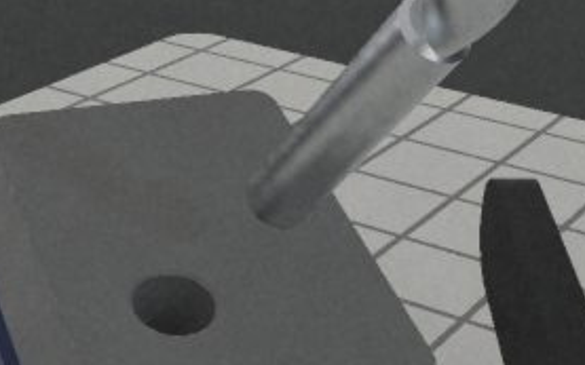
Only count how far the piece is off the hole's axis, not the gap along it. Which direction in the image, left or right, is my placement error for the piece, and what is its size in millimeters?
Right, 13 mm
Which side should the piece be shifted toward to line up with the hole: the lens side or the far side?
the lens side
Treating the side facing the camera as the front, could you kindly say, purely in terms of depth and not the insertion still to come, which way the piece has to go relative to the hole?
Toward the front
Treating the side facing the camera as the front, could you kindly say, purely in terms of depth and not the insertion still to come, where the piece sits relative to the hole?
Behind it
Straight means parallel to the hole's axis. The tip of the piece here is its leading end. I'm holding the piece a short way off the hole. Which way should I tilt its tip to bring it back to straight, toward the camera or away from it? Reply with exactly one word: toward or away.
toward
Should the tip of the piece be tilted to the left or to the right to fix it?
The tip should be tilted to the right.
